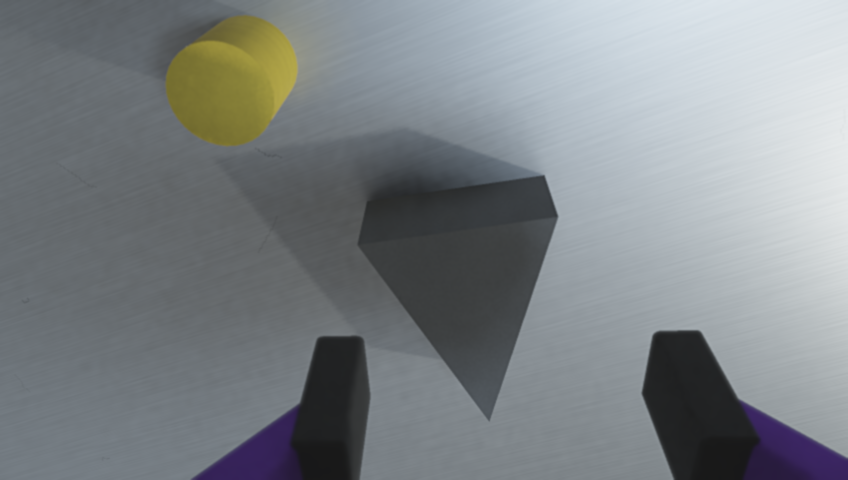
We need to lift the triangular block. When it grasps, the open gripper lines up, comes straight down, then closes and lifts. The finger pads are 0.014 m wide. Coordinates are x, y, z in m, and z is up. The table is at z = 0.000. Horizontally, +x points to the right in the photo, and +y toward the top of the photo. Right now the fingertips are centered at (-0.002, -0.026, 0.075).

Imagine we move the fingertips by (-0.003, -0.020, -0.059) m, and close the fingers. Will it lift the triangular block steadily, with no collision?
Yes

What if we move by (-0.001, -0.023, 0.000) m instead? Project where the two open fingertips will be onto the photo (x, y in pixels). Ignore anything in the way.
(366, 450) and (618, 448)

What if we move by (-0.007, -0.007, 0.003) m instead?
(331, 405) and (607, 401)
